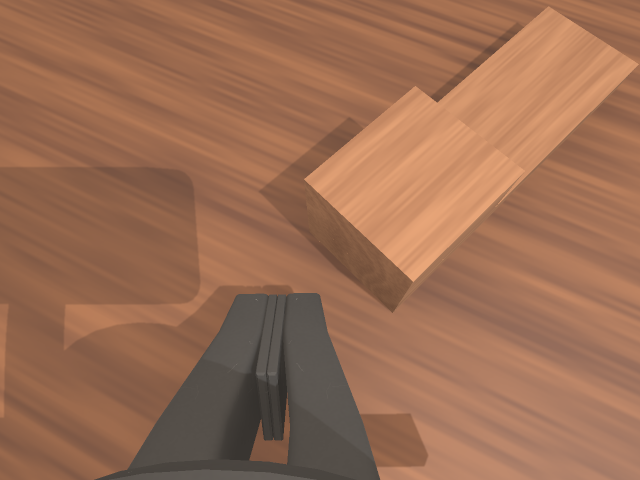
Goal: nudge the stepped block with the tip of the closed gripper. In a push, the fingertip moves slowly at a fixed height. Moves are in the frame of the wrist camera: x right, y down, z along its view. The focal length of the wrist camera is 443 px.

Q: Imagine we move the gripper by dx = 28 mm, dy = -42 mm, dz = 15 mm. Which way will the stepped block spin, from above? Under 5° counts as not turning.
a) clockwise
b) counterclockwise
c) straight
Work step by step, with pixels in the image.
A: The push goes from [280, 325] to [368, 191].
In the image, it goes mostly up.
The center of mass is at [454, 162].
The push's line passes left of the center of mass.
Pushing up, left of the center of mass, turns it clockwise.
Answer: a
